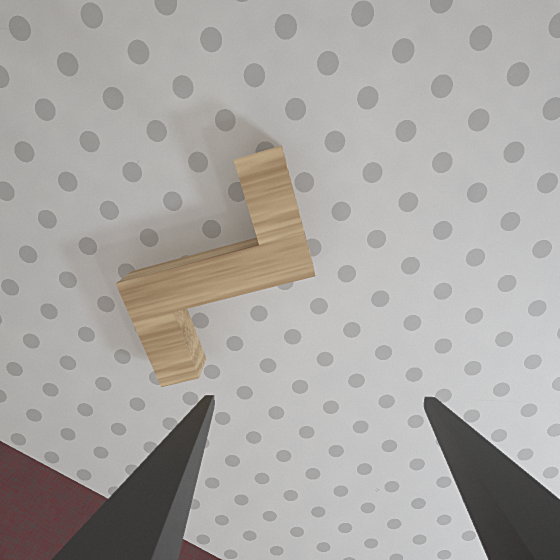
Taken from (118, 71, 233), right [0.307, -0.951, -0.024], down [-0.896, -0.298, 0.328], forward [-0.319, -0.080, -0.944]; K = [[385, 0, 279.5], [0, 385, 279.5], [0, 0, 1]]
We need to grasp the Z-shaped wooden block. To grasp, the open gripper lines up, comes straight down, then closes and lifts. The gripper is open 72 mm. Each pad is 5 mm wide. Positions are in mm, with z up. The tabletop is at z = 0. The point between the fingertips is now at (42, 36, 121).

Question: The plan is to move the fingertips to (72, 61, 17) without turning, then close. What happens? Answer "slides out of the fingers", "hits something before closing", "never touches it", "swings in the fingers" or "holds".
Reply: holds
